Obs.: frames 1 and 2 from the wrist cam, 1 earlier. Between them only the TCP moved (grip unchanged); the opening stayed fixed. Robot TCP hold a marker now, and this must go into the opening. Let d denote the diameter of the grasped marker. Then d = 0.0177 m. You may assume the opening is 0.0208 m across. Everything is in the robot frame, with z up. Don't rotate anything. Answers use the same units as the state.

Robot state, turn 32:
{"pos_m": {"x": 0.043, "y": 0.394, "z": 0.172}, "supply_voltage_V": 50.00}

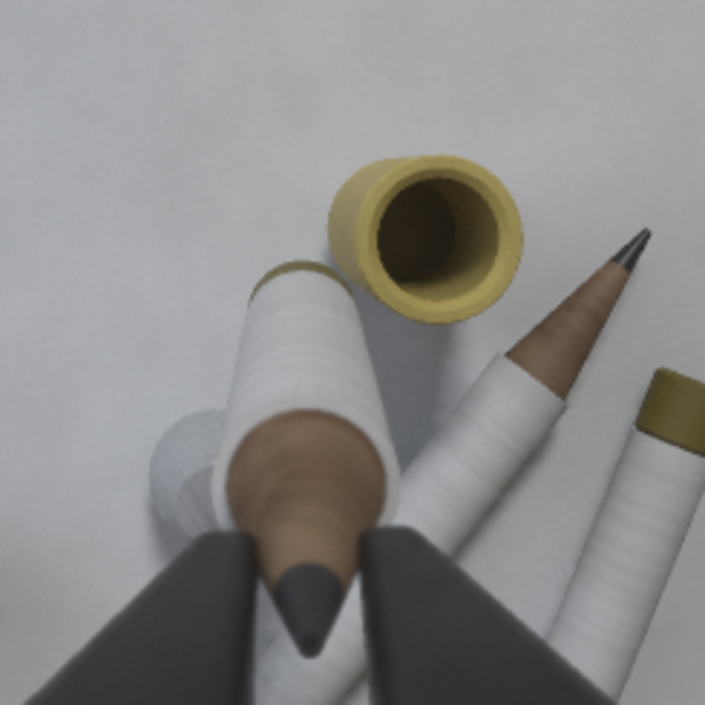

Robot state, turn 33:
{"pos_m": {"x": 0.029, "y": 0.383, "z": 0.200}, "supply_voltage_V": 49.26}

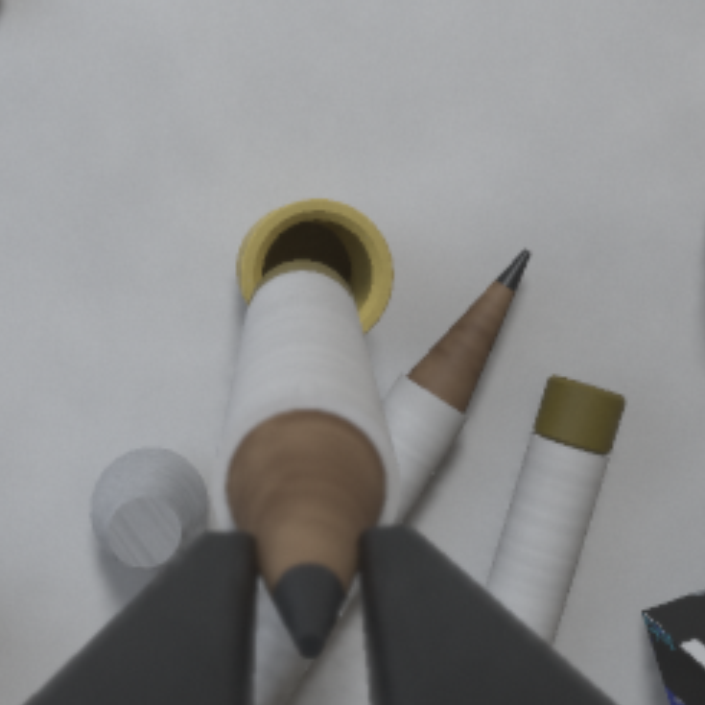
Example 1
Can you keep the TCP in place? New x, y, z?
{"x": 0.029, "y": 0.383, "z": 0.200}
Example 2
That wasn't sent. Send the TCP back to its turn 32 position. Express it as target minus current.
{"x": 0.014, "y": 0.011, "z": -0.028}
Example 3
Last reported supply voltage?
49.26 V
